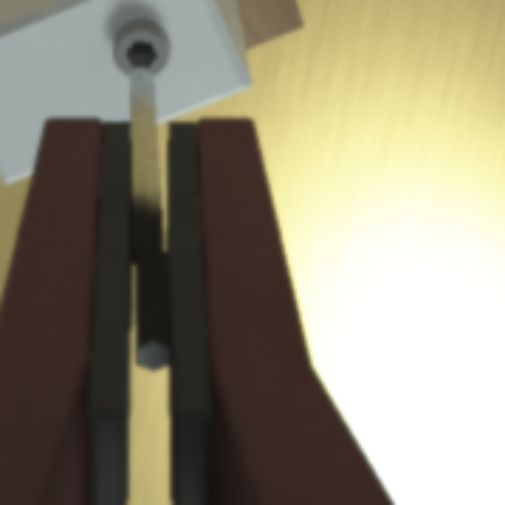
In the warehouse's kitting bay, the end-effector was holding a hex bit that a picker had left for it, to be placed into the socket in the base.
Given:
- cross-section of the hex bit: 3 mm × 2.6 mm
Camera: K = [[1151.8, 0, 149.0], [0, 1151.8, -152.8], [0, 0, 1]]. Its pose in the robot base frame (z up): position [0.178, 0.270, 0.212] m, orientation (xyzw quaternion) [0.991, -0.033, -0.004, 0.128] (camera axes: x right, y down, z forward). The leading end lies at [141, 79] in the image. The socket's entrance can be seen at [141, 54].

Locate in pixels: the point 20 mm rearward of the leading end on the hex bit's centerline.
[146, 185]
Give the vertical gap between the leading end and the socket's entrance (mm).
4.9
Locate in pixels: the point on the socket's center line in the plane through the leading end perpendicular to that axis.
[141, 74]
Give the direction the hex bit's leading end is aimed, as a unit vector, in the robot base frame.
[-0.03, 0.03, -1.00]
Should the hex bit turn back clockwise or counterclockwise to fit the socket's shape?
counterclockwise
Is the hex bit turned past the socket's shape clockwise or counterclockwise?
clockwise
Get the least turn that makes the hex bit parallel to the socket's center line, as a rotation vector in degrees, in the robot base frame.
[-2, -2, 0]
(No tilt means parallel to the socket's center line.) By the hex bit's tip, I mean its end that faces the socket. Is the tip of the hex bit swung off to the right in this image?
No.
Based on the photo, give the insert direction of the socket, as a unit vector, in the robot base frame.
[0.00, 0.00, -1.00]
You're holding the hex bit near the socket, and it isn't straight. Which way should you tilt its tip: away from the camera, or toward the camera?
away
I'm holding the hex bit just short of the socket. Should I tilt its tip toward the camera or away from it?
Away from the camera.
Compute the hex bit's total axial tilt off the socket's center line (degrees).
2
